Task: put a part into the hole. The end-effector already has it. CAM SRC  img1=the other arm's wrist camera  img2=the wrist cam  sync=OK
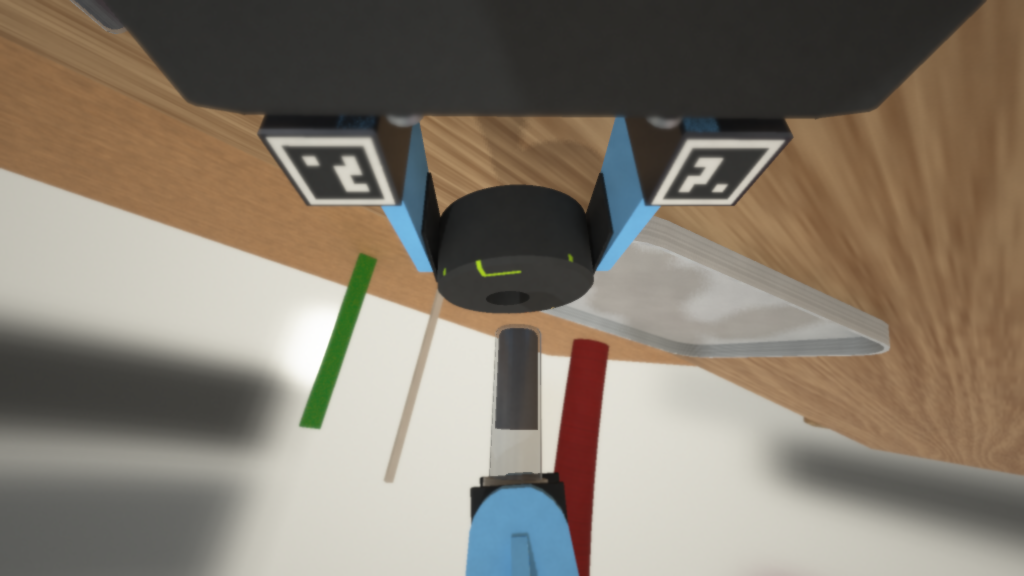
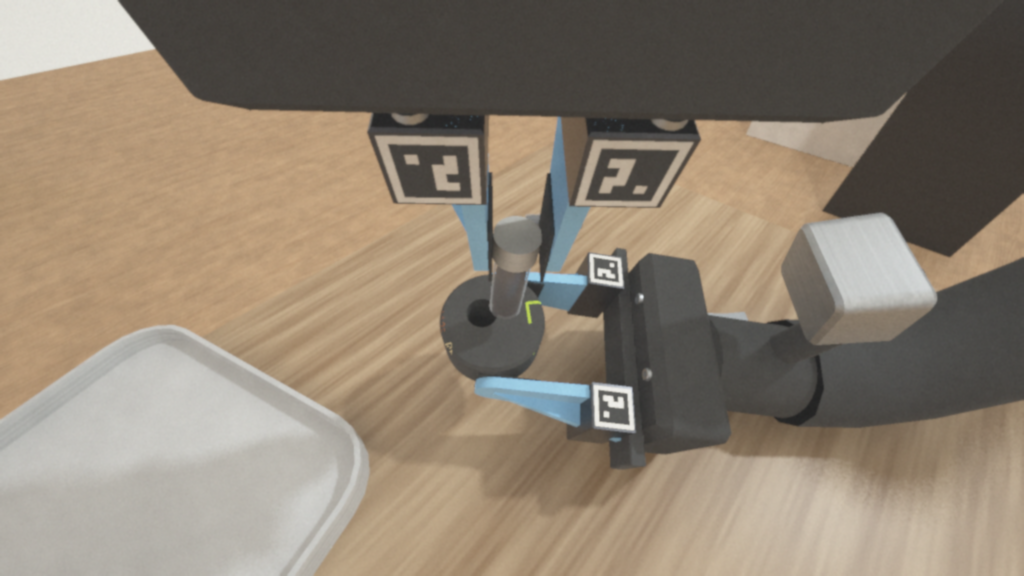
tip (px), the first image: [518, 330]
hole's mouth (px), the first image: [508, 298]
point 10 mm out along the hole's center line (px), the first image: [509, 331]
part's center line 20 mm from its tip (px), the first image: [516, 410]
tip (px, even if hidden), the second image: [504, 307]
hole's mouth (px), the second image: [482, 312]
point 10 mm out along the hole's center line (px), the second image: [481, 302]
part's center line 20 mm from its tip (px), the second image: [510, 278]
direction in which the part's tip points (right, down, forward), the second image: [-0.09, 0.53, 0.84]
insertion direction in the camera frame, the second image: [-0.04, 0.47, 0.88]
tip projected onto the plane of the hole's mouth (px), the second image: [503, 319]
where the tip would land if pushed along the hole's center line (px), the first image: [516, 287]

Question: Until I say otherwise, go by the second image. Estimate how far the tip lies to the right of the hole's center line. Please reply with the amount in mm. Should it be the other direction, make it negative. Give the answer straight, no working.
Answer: 9.1

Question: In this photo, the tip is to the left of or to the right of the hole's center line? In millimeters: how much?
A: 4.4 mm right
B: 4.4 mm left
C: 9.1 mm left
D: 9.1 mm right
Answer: D

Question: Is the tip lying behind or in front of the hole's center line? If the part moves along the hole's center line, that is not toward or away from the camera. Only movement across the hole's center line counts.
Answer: in front

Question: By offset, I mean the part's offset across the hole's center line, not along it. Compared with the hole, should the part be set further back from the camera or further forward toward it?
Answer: Further back

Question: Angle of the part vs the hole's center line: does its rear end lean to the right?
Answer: yes

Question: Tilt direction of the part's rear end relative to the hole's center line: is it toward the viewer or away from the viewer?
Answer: away

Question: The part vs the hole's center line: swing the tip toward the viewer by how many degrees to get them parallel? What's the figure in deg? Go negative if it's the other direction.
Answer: -4
